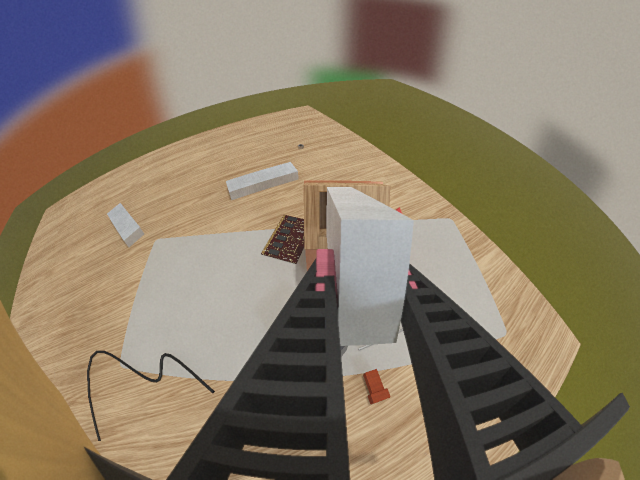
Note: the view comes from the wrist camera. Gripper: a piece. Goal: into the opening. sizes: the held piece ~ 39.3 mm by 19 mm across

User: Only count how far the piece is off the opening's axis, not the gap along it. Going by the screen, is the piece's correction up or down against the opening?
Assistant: The correction is down on the screen.

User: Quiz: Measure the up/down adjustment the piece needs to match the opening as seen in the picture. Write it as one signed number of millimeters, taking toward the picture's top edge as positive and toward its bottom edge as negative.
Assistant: -7.0 mm

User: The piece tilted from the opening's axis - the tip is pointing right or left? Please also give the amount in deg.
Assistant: 0°

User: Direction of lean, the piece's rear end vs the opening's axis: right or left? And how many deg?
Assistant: 0°

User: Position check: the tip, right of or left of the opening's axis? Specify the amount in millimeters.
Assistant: Right, 5.2 mm

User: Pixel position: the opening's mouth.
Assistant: x=330, y=214

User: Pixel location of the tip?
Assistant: x=338, y=211

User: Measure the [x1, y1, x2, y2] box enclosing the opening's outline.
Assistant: [319, 192, 341, 235]

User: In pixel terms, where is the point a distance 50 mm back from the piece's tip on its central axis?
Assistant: x=345, y=225

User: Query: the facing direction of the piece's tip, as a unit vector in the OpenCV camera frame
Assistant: [0.00, -0.27, 0.96]

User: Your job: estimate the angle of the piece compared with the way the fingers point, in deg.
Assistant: 14°

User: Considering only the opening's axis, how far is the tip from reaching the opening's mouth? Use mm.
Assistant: Can't tell exactly from nearly end-on: about 11 to 34 mm. A look from the side would help.

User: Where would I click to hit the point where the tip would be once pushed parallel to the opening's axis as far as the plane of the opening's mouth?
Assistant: x=336, y=206

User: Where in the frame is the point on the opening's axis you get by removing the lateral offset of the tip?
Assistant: x=332, y=220

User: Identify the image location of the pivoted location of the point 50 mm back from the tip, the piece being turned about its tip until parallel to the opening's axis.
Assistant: x=345, y=225
